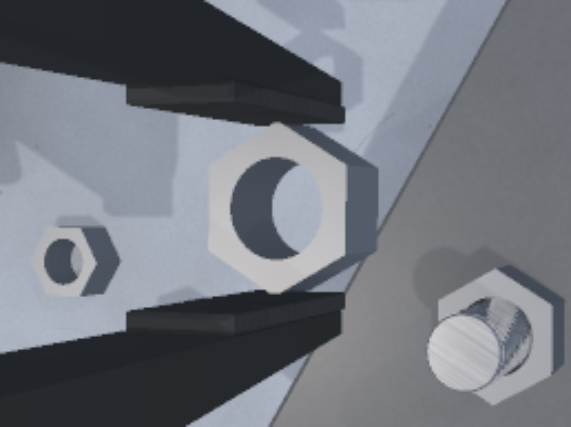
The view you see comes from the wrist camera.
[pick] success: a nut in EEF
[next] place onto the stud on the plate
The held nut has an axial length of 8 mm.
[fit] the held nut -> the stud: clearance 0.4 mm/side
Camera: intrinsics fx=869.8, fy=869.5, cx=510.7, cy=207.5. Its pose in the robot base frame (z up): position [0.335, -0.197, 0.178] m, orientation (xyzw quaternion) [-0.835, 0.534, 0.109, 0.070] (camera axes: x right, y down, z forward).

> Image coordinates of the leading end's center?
[314, 208]

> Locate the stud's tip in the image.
[463, 353]

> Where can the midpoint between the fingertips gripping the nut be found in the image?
[301, 207]

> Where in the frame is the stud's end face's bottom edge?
[471, 392]

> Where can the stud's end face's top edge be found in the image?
[455, 313]

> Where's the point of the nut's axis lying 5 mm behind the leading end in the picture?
[292, 208]

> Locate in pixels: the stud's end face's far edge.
[426, 359]

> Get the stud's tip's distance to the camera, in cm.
10.6 cm

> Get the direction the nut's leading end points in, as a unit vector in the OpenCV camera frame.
[0.26, 0.00, 0.97]

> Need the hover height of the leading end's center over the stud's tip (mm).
9 mm

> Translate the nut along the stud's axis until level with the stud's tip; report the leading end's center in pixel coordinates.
[348, 208]

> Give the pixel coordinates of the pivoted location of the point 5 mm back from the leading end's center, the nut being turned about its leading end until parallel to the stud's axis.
[292, 208]

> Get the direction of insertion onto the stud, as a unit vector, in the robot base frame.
[0.00, 0.00, -1.00]

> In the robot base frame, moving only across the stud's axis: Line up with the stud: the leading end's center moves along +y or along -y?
-y

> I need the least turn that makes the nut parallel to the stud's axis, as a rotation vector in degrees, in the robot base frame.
[0, 0, 0]

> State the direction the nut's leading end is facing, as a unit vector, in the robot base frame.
[0.00, 0.00, -1.00]

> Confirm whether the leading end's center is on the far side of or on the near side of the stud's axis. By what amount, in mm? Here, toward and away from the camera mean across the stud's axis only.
Far side, 11 mm
